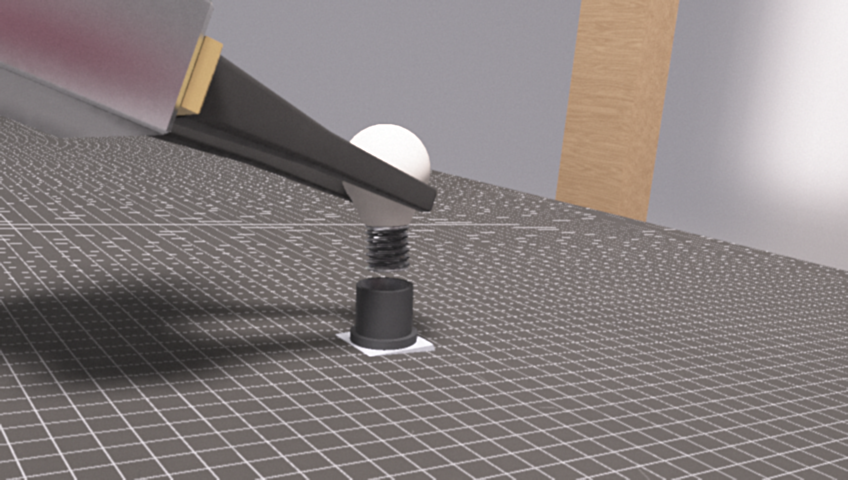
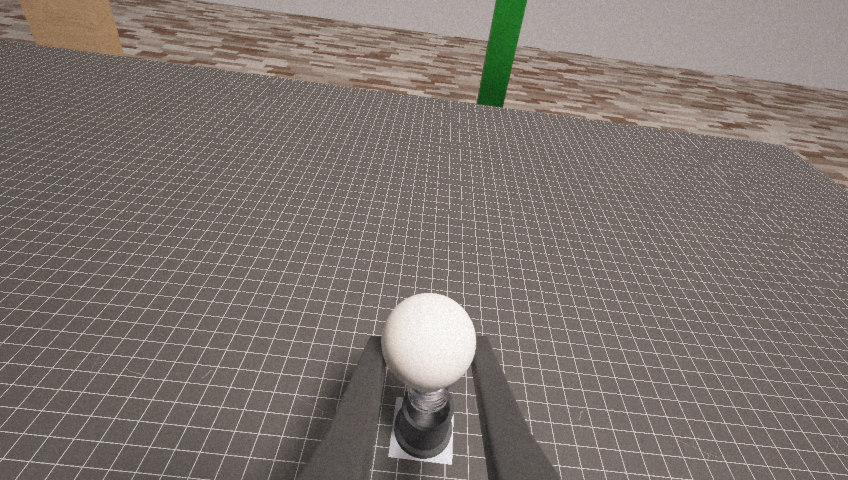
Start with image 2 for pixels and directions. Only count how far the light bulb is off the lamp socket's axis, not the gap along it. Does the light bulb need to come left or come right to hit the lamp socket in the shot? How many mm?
Right, 1 mm

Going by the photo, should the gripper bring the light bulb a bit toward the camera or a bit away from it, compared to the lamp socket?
A bit toward the camera, 2 mm.

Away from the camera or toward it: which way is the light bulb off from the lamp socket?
away

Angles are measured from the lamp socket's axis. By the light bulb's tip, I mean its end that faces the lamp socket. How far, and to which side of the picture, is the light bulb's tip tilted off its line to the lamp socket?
7° to the right

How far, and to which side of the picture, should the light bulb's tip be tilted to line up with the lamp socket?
7° to the left

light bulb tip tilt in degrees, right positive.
7
